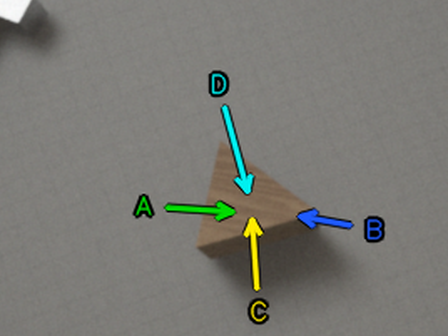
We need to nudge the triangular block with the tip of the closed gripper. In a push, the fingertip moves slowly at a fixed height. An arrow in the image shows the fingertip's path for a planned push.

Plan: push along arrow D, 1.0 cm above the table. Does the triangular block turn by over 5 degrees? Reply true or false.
true
